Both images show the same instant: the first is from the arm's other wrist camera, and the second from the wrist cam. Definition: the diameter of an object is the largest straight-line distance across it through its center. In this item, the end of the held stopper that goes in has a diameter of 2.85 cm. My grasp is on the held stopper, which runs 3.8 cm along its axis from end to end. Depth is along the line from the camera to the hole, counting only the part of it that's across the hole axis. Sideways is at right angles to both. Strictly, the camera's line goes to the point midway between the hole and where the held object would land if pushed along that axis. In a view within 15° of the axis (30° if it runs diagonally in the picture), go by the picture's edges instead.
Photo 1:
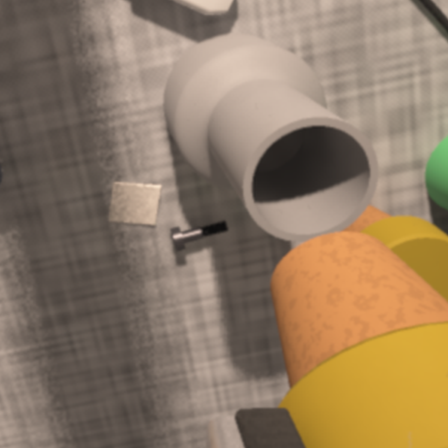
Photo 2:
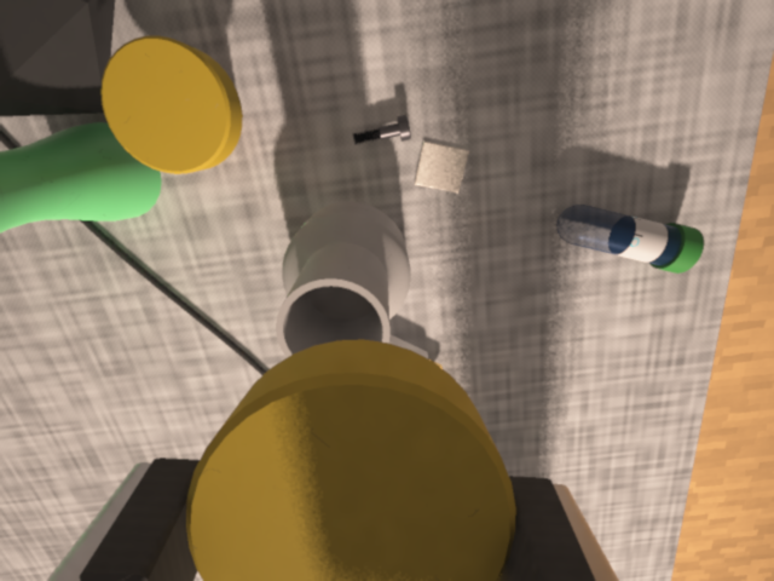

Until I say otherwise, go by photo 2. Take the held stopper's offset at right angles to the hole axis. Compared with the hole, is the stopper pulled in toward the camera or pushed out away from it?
Pulled in
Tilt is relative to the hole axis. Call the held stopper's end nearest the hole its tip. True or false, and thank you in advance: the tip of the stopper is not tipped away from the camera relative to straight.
False
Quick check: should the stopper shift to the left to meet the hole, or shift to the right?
It should shift to the left.
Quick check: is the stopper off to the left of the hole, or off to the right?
It's off to the right.
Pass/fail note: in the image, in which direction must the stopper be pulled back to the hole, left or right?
Left
